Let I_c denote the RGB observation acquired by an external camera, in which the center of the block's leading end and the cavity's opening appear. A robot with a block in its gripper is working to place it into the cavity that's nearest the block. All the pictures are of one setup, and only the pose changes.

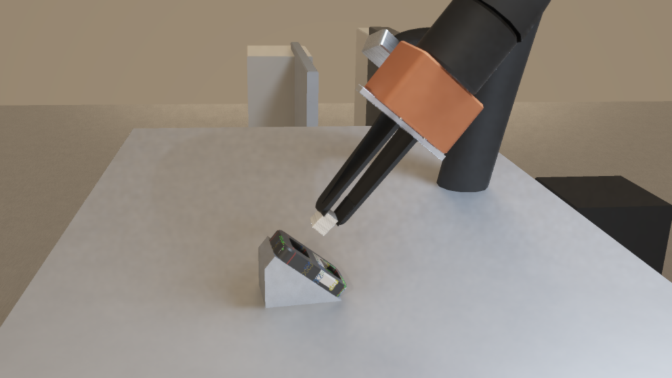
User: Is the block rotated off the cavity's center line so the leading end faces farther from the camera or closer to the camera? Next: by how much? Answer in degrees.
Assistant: 4° farther
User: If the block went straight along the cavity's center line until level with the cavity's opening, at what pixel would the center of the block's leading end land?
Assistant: (298, 249)

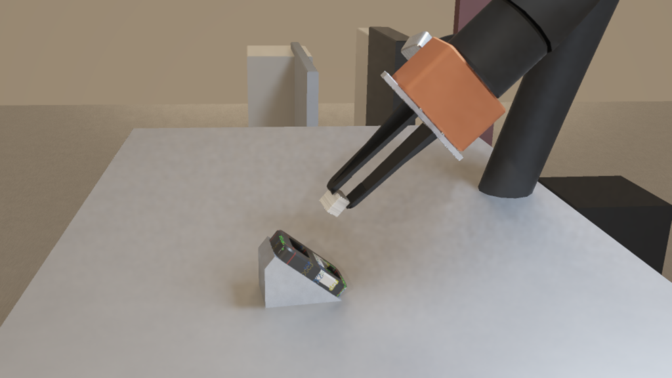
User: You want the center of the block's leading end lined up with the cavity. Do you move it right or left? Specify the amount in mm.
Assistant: 2.3 mm right
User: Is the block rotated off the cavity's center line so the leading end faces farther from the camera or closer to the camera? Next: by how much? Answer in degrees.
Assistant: 5° farther
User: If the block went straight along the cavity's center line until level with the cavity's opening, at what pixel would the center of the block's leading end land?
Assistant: (298, 245)

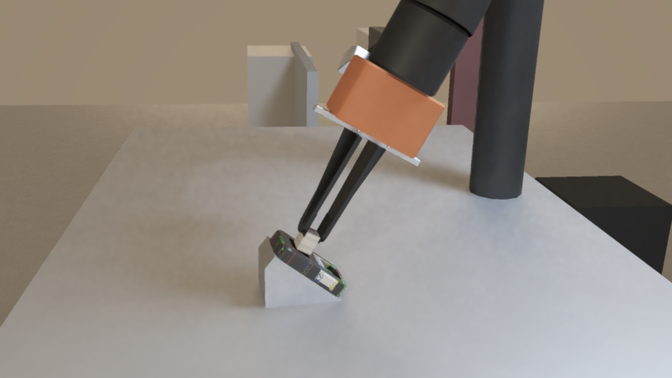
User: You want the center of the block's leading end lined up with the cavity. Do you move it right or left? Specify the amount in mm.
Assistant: 2.4 mm left
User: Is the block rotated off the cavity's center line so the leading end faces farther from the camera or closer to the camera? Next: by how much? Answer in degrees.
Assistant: 5° farther
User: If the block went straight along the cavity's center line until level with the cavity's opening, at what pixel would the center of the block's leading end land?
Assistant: (301, 249)

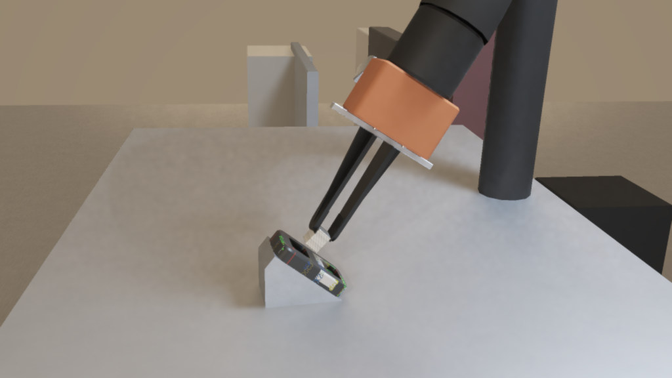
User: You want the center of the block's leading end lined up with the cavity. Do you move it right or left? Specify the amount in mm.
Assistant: 6.3 mm left
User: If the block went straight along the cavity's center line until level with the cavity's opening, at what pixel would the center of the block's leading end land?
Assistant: (304, 251)

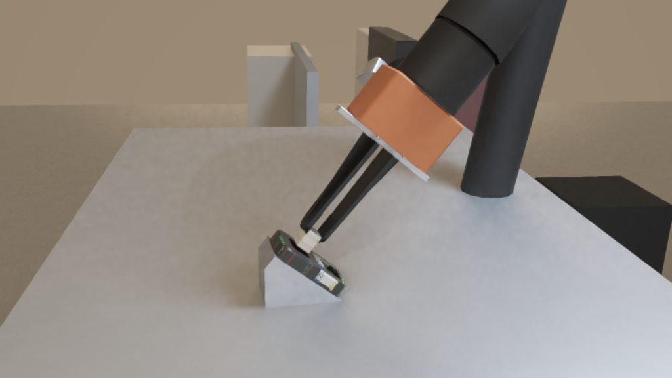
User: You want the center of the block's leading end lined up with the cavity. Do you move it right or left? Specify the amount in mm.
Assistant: 0.0 mm
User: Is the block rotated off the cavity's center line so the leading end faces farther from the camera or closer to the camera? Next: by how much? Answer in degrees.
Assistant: 0°
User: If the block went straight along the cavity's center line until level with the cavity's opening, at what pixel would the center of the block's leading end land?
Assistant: (299, 247)

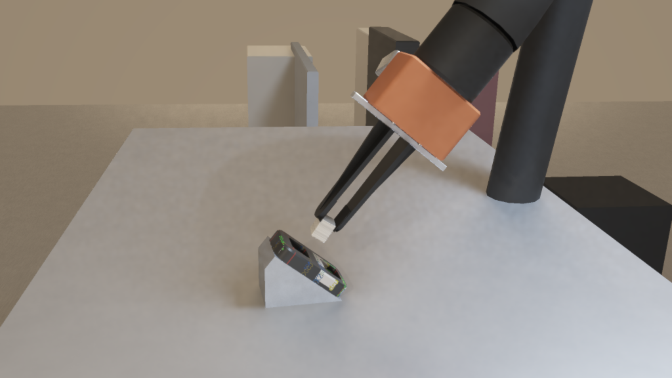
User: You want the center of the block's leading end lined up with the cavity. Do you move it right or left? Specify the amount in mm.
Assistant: 6.0 mm left
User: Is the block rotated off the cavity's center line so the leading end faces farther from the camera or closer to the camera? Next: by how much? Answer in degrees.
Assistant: 7° farther
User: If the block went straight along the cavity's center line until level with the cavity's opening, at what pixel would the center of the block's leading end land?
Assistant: (303, 252)

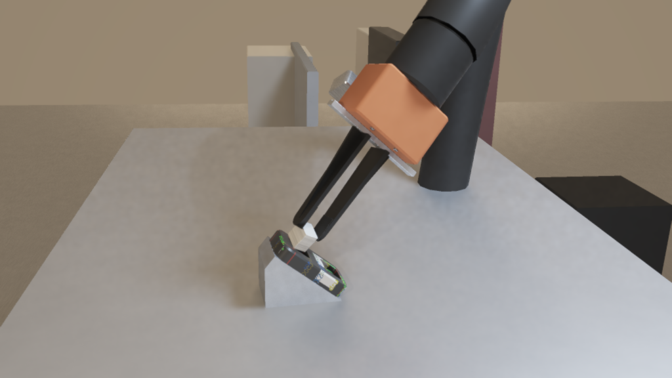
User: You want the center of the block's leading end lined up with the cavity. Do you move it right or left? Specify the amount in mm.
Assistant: 5.4 mm right
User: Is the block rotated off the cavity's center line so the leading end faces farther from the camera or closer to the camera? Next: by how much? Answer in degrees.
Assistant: 15° farther
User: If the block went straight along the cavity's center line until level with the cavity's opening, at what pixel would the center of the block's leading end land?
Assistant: (294, 245)

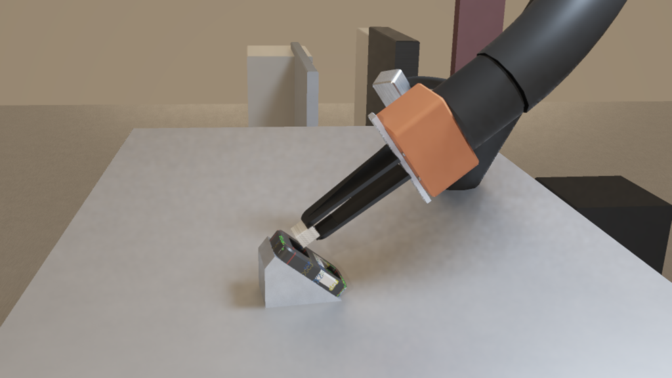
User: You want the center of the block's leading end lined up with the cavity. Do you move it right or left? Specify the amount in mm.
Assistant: 7.8 mm right
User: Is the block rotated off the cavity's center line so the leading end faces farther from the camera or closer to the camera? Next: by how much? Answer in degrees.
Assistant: 7° closer
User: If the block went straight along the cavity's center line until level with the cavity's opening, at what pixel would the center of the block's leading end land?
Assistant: (293, 242)
